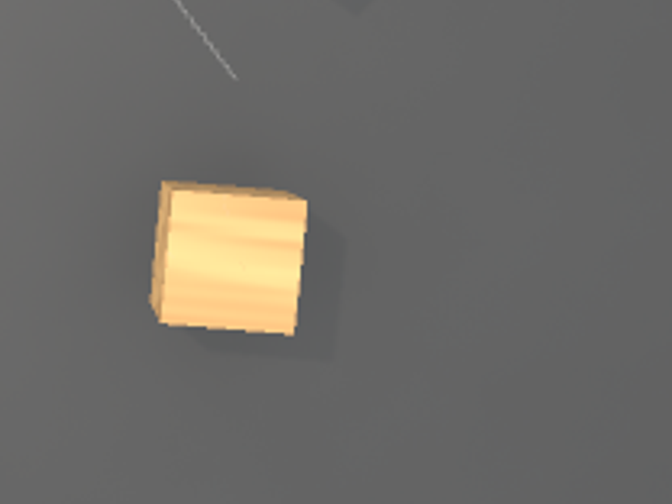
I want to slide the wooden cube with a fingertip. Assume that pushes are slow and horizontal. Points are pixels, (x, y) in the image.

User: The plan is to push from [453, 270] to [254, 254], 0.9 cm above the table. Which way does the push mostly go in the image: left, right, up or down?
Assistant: left

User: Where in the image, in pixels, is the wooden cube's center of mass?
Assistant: [225, 254]

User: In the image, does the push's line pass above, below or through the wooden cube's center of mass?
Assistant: Through it

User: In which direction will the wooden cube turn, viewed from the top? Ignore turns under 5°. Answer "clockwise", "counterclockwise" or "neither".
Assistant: neither
